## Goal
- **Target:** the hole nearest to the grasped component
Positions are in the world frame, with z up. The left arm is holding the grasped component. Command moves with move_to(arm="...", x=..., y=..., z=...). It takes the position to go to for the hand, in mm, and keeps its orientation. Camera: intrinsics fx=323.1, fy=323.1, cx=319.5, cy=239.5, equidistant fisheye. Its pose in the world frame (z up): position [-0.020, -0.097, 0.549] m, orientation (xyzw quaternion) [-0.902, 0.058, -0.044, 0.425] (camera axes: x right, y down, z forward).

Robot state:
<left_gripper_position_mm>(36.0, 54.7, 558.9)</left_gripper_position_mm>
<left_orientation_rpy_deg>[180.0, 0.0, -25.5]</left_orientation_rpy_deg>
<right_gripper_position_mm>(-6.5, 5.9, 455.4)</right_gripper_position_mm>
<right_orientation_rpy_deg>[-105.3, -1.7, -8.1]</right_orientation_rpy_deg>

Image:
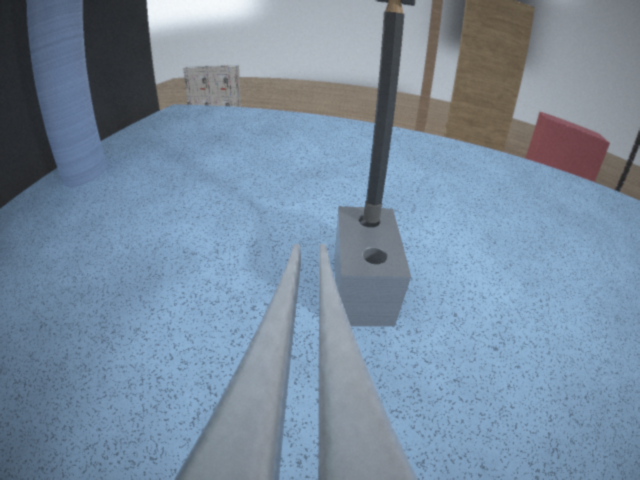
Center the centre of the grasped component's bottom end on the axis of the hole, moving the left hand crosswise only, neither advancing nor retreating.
move_to(arm="left", x=35.0, y=55.2, z=558.9)
